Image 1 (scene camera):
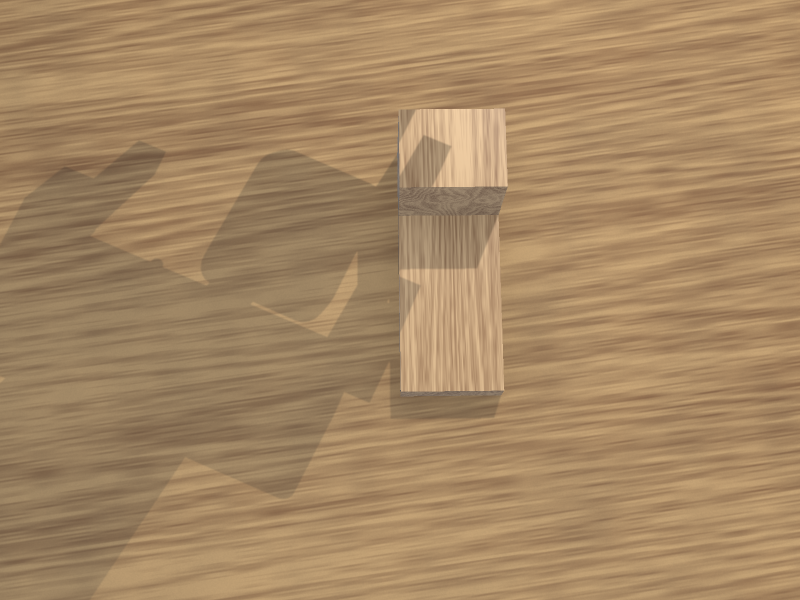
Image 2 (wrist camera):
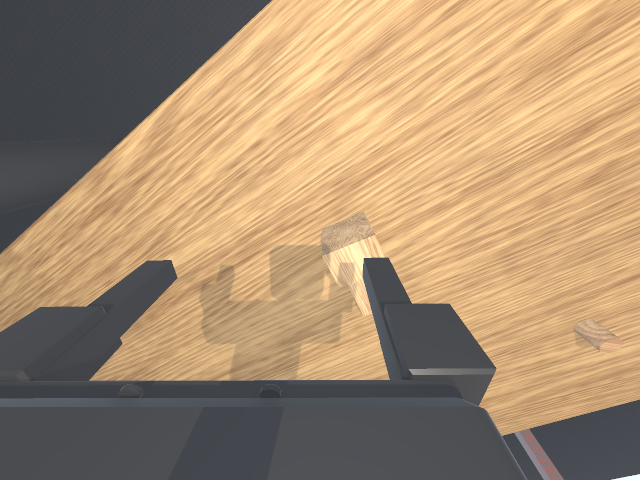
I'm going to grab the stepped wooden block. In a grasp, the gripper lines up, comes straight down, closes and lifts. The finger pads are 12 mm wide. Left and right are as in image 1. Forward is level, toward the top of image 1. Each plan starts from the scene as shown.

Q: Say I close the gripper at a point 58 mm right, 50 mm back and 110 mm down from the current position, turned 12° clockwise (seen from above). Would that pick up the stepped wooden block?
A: No.

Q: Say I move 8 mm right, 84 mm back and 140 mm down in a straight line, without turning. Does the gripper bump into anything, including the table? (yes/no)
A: yes
